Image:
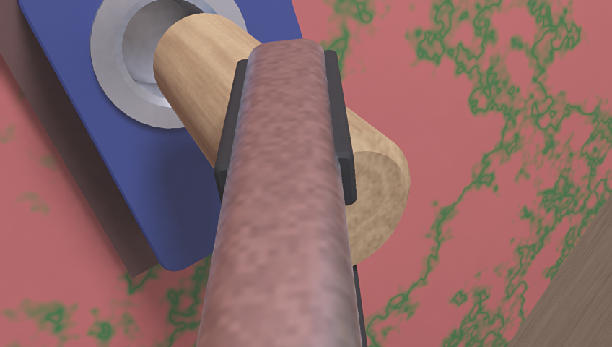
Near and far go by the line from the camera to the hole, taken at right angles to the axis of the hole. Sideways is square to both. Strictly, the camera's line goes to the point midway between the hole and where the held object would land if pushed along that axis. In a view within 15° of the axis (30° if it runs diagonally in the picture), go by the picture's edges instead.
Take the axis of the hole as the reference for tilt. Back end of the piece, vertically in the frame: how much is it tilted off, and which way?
8°, down

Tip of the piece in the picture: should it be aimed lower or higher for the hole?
lower

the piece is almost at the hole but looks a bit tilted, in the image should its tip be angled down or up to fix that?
its tip should be angled down.

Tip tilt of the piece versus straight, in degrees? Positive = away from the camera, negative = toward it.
-3°

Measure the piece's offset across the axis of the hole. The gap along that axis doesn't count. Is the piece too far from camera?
Yes

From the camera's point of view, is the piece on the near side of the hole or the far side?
The far side.
